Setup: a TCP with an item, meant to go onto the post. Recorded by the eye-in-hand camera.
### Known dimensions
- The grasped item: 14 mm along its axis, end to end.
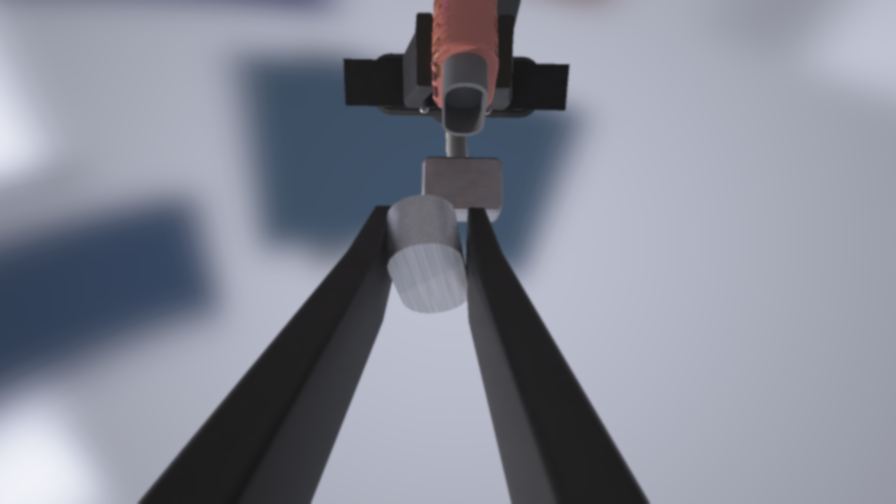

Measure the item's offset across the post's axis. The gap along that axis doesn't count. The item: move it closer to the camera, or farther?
Closer
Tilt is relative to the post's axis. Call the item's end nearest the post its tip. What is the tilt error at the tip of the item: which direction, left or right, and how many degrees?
Left, 6°
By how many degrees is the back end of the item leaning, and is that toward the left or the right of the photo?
6°, toward the right.
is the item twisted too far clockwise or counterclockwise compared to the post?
counterclockwise
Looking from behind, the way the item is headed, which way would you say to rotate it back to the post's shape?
Clockwise.
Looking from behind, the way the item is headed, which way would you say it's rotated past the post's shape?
Counterclockwise.
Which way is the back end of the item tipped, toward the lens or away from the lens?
Toward the lens
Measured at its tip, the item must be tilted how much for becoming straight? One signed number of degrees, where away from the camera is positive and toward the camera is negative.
-21°
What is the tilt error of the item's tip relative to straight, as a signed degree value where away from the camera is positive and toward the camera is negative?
+21°
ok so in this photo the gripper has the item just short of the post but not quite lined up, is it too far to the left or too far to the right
too far to the left
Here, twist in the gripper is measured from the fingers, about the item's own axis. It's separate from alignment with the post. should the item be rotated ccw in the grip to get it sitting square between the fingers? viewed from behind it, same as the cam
no
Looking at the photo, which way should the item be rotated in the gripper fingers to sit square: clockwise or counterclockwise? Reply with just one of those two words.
clockwise
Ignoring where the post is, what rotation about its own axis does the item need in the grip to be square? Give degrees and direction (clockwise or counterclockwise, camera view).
9° clockwise
